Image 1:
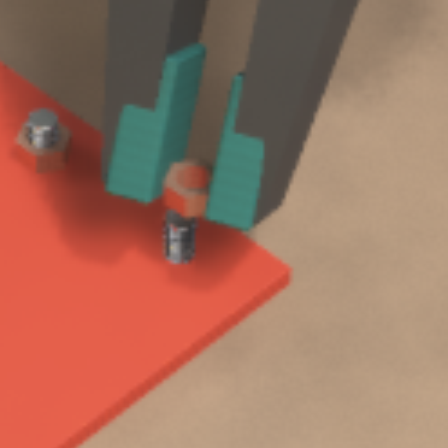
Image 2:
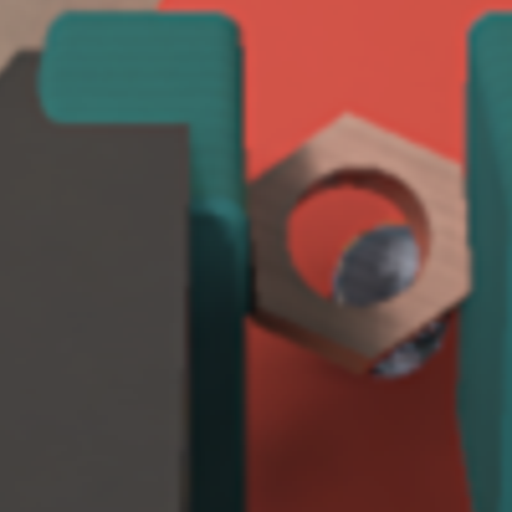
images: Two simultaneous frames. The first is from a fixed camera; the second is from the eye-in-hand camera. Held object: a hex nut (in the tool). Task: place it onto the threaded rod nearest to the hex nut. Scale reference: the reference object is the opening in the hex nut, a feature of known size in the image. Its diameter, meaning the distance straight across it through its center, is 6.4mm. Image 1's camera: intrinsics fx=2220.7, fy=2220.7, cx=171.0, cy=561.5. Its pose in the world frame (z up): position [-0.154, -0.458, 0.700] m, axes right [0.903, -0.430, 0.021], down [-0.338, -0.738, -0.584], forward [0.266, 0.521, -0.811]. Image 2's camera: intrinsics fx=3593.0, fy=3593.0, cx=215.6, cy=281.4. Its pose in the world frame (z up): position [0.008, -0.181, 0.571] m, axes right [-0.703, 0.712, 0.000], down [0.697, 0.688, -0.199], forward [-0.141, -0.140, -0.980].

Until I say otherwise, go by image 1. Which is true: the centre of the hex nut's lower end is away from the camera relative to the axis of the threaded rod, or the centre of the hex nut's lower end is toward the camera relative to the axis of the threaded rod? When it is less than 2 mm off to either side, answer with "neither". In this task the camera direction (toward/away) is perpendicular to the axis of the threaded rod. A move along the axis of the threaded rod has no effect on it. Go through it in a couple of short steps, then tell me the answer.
Bottom at x=194, y=198, threaded rod at x=180, y=217
Gap along the axis ≈ 5.6 mm
Pushed straight on, it lands at x=193, y=220
Its miss has a component of 3.2 px toward the camera
Scale that way ≈ 3.91 px/mm
Offset = 3.2 / 3.91 = 0.8 mm
So: neither
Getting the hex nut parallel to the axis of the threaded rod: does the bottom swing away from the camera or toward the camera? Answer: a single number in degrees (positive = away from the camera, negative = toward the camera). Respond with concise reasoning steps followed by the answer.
Bottom at x=194, y=198
10 mm back along its center line: x=192, y=156
If it were straight, that would be at x=195, y=158
The difference has a component of 1.9 px away from the camera
At about 3.95 px/mm, that's 1.9 / 3.95 = 0.5 mm
Its top leans asin(0.5 / 10) = 3° that way, so its bottom points toward the camera
So: +3
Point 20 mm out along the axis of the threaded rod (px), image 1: x=183, y=136
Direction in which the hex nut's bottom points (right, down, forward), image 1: [0.03, 0.62, 0.78]
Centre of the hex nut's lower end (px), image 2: x=348, y=256
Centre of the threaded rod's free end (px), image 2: x=396, y=281
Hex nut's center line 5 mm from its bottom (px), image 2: x=360, y=235
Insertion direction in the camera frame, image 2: [0.00, 0.20, 0.98]
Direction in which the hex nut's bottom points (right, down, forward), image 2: [-0.07, 0.17, 0.98]
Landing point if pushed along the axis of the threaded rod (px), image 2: x=343, y=280
